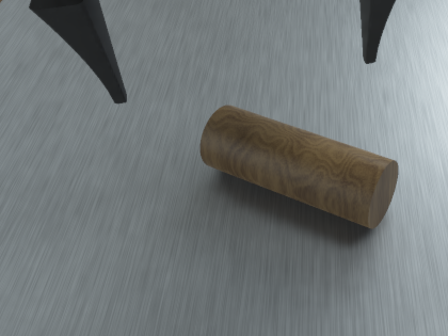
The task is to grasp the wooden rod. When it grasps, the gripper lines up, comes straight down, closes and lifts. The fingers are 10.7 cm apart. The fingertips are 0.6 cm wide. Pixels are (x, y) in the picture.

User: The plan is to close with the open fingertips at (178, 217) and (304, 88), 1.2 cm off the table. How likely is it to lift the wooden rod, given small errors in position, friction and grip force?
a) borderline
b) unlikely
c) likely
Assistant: c
